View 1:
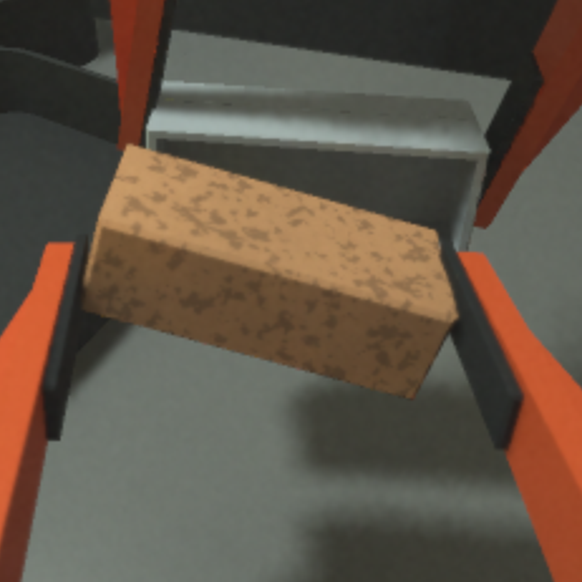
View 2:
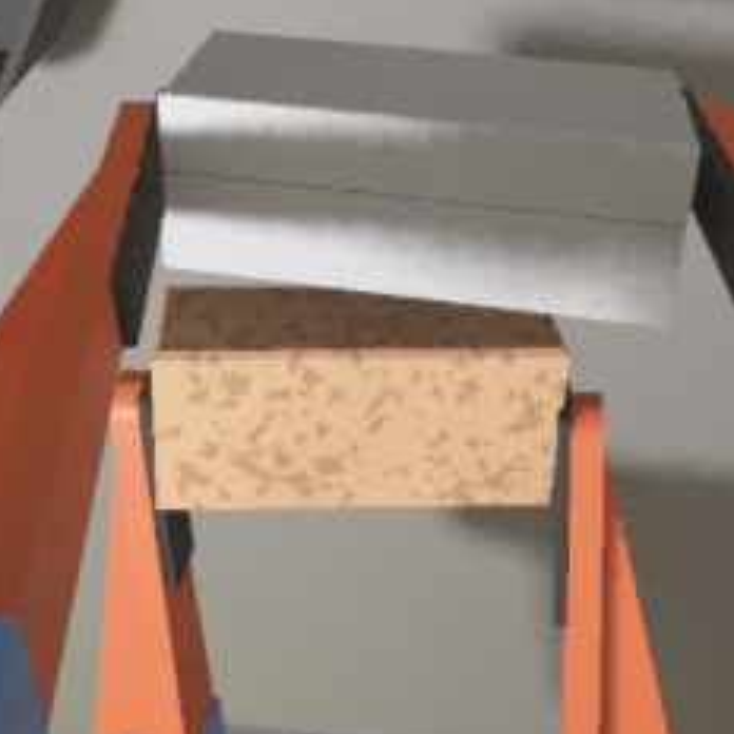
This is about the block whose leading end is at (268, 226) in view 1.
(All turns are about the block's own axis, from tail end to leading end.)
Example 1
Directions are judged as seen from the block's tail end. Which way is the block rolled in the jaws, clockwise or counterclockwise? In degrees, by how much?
Clockwise, 13°
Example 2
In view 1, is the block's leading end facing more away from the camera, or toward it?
Away
